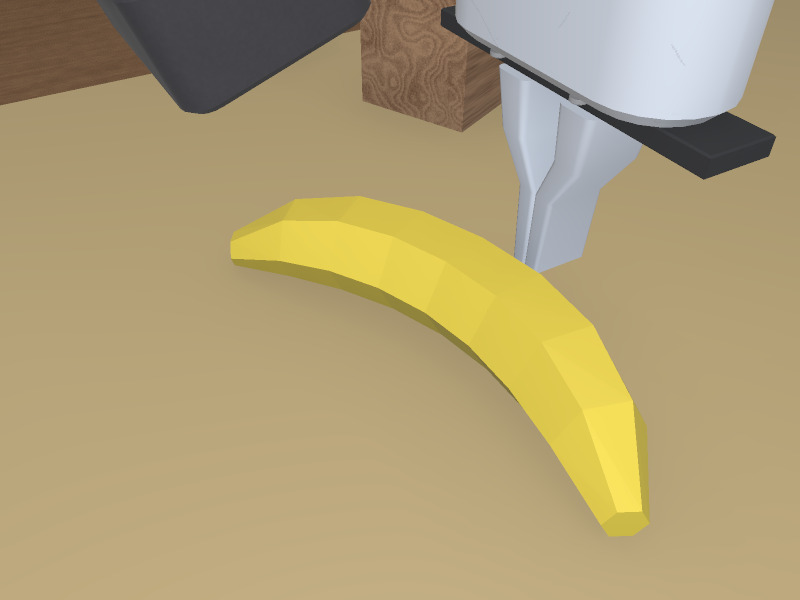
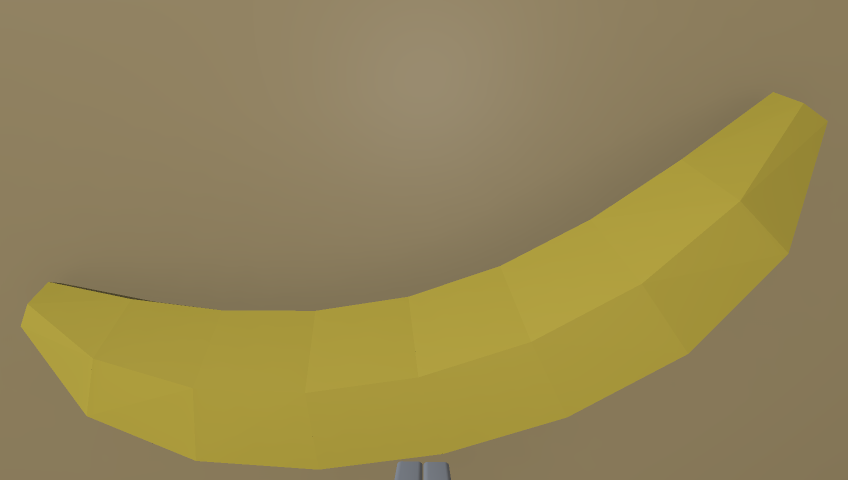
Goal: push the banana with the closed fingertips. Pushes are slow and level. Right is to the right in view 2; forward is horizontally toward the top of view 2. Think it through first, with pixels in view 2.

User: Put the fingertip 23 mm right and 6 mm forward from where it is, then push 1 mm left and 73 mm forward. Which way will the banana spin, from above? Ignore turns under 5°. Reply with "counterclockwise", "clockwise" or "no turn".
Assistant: Center of mass: [421, 336]
Path: [525, 478] to [549, 147]
Looking along the push, its line passes 23 mm right of the center of mass.
Pushing on the right turns it counterclockwise.
Answer: counterclockwise
